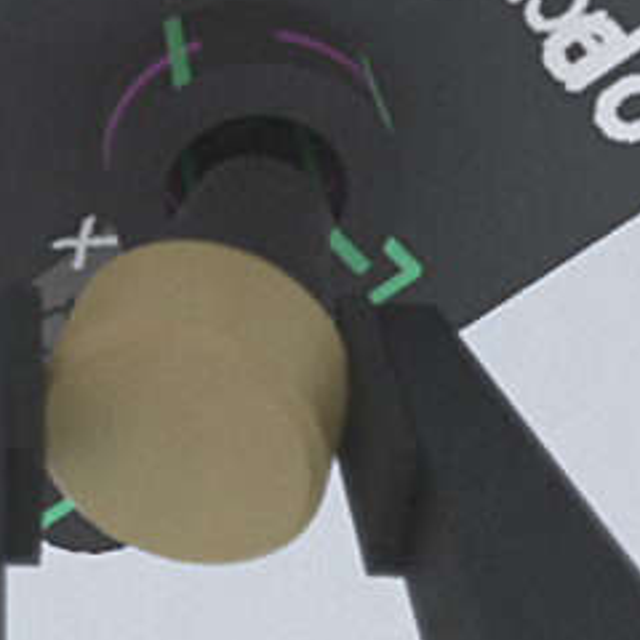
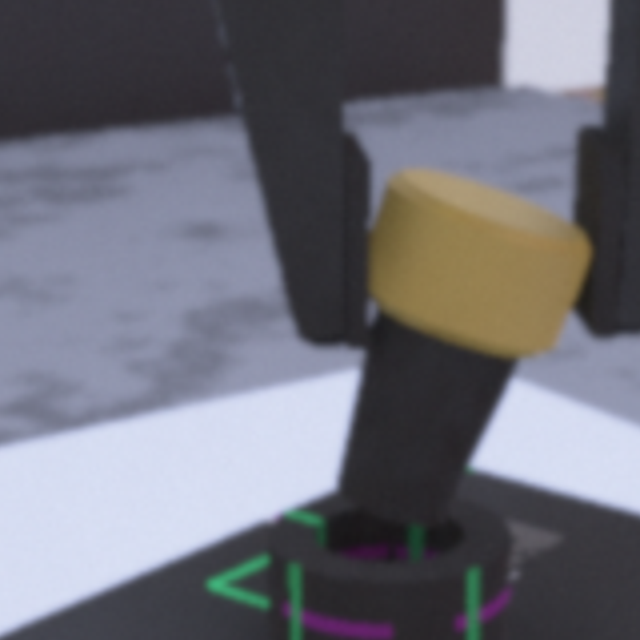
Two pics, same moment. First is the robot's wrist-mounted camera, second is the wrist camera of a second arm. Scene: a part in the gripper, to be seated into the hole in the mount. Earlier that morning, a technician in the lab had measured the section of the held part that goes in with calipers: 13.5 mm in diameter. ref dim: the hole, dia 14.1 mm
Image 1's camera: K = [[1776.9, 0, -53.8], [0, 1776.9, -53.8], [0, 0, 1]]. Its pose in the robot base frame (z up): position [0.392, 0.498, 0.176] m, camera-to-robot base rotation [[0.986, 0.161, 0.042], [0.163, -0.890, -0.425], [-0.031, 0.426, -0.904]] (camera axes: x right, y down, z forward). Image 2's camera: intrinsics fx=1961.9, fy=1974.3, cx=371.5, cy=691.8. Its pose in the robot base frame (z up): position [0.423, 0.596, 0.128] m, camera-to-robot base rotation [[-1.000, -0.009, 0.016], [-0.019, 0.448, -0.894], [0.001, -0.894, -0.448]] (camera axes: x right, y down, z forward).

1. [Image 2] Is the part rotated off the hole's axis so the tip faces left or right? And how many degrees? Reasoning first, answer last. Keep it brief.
Tip at (389, 500)
20 mm back along its center line: (461, 295)
If it were straight, that would be at (390, 286)
The difference has a component of 71.4 px right
At about 11.36 px/mm, that's 71.4 / 11.36 = 6.3 mm
Its rear end leans asin(6.3 / 20) = 18° that way, so its tip points left
So: 18° left

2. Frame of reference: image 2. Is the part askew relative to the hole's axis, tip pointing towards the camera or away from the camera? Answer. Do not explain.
Towards

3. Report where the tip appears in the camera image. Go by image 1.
(261, 216)

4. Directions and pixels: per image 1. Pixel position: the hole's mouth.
(256, 193)

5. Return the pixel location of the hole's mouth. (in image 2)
(389, 532)

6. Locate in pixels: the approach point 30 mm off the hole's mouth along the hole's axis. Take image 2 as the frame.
(391, 207)

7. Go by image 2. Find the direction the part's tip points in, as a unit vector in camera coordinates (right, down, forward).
[-0.32, 0.86, 0.39]

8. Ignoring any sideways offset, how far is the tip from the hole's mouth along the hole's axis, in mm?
3.2 mm

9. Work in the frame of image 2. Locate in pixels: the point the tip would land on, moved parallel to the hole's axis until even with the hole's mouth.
(389, 533)

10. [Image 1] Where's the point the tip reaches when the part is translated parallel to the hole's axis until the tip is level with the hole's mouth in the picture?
(256, 193)
